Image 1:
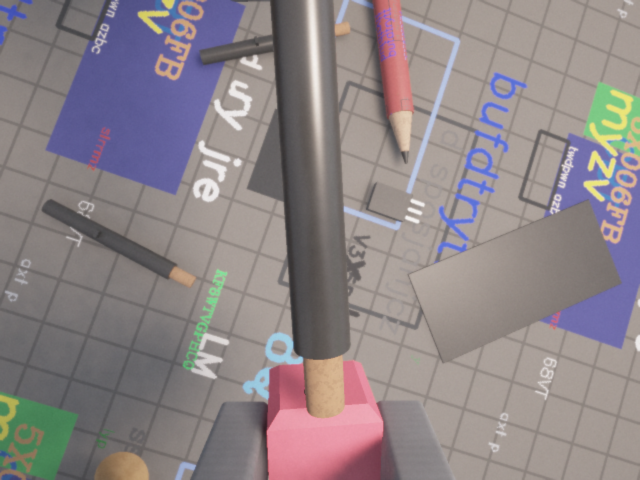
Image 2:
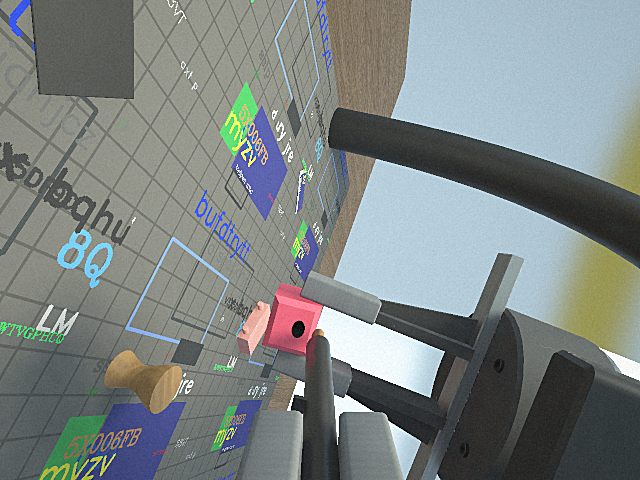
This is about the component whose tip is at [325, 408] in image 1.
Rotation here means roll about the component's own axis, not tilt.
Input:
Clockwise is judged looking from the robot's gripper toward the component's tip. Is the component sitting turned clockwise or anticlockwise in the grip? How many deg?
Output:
14° clockwise
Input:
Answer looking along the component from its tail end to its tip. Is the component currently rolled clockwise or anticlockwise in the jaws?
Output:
clockwise
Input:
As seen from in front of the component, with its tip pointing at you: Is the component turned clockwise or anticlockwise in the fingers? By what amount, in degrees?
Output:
14° anticlockwise
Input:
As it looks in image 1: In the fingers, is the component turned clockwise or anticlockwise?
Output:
clockwise
